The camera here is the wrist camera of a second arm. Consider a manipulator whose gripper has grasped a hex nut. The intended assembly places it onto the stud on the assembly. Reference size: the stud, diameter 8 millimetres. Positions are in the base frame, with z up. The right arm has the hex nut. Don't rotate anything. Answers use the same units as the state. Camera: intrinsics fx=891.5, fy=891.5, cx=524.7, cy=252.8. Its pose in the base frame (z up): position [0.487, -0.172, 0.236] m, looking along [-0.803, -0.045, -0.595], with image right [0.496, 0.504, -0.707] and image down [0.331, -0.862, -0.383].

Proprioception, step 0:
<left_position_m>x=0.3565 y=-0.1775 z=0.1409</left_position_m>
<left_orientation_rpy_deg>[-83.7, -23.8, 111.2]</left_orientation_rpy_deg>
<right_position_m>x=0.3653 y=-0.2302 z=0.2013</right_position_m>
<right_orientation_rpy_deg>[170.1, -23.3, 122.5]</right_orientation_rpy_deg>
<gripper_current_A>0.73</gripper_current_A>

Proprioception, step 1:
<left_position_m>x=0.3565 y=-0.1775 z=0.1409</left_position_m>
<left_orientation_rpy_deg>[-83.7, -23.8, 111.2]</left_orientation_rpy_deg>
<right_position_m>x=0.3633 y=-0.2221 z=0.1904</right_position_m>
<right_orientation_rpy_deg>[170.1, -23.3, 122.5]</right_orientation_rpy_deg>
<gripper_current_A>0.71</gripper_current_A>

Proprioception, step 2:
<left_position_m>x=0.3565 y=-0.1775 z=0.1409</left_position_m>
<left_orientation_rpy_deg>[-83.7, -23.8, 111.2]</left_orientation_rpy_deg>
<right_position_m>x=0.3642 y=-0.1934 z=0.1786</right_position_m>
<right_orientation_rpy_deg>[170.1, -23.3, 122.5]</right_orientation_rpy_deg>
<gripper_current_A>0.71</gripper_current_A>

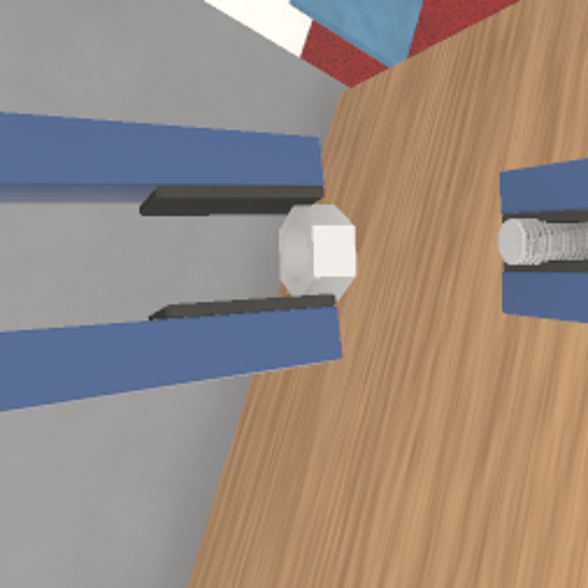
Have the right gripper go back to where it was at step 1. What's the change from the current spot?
x=-0.0009 y=-0.0287 z=0.0118
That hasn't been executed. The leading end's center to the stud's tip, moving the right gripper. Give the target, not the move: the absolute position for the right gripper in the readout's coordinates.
x=0.3670 y=-0.1792 z=0.1537
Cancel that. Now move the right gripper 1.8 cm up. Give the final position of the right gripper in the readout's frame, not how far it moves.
x=0.3642 y=-0.1934 z=0.1966
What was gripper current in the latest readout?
0.71 A
